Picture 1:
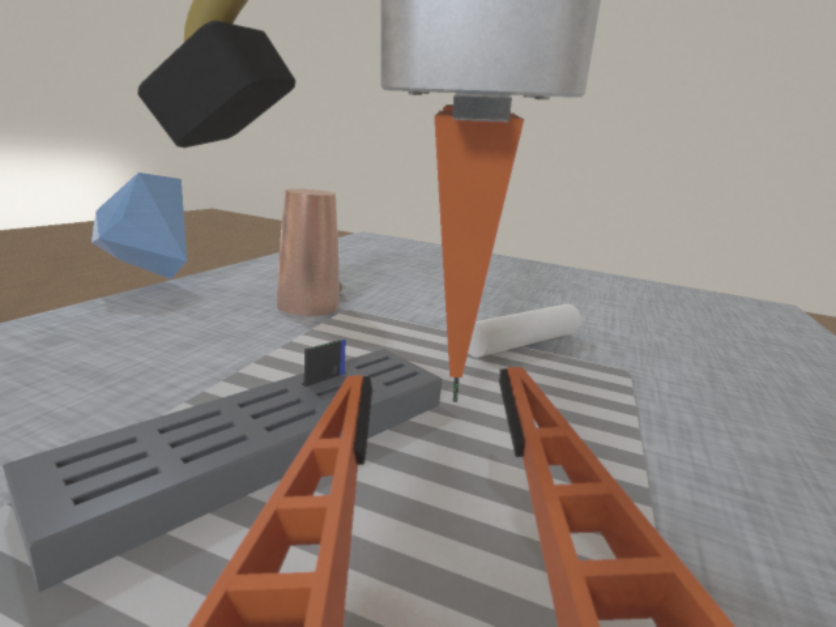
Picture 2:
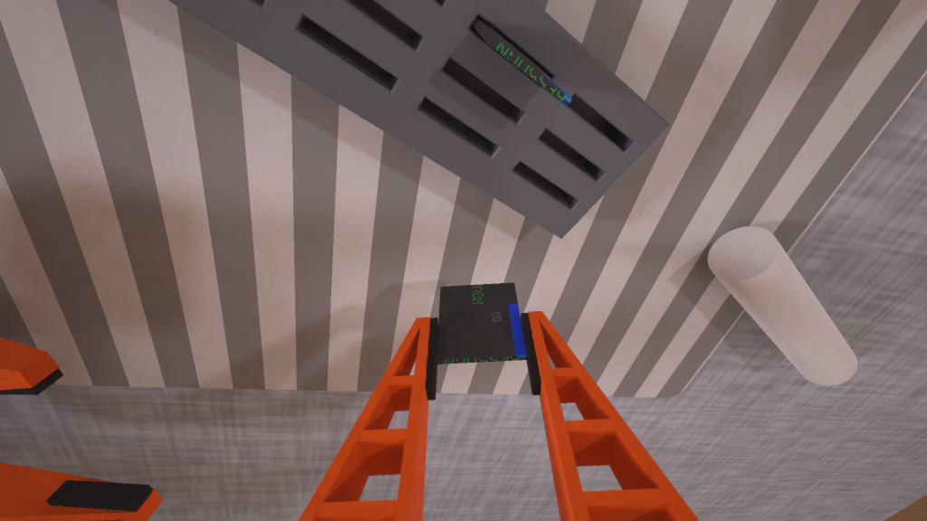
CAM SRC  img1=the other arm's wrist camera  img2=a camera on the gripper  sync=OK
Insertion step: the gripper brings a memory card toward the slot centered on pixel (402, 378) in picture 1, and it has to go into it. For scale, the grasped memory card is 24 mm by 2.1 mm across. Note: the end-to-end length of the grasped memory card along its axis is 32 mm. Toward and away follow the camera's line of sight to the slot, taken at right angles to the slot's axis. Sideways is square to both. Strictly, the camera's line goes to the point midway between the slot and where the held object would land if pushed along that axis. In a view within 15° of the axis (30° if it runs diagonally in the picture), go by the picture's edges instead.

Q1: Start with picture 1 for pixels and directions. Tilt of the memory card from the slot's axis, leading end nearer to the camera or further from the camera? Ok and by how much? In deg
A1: Further, 6.6 degrees
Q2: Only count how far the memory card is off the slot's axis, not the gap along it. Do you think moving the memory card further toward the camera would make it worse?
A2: Yes
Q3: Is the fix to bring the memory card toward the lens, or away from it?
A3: Away from the lens, 25.2 mm.
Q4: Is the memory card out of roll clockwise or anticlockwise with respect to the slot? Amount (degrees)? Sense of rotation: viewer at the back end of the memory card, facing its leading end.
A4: Anticlockwise, 39.4 degrees
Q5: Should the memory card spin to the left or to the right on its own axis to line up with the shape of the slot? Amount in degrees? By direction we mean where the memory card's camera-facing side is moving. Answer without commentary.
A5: Left, 39.4 degrees
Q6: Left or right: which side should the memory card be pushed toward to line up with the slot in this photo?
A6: left
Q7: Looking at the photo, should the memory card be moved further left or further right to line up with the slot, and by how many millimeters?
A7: Further left, 27.2 mm
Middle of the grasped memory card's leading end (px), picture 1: (455, 387)
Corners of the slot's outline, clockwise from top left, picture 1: (382, 383), (416, 370), (421, 373), (387, 385)
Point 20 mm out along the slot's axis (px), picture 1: (405, 343)
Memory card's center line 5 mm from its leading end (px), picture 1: (456, 378)
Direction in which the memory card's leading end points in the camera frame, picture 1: [-0.03, 0.90, 0.43]
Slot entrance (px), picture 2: (547, 187)
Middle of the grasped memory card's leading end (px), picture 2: (477, 286)
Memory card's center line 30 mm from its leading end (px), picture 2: (481, 354)
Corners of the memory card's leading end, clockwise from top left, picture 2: (440, 286), (514, 282), (514, 287), (441, 291)
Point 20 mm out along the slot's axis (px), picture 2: (567, 220)
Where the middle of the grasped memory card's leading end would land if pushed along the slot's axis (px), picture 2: (472, 265)
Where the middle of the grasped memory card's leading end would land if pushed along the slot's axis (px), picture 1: (452, 408)
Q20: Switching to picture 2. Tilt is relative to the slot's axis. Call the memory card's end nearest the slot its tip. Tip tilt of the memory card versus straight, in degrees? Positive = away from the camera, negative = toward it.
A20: +5.0°
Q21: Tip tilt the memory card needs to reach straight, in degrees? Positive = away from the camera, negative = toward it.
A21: -5.0°
